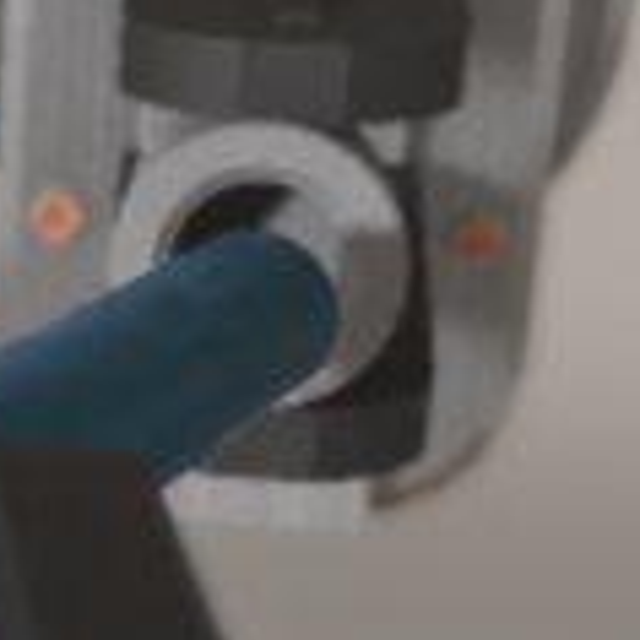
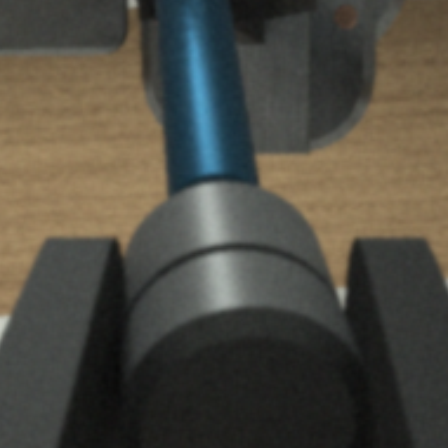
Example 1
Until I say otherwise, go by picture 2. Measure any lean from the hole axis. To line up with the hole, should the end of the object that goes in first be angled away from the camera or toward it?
toward
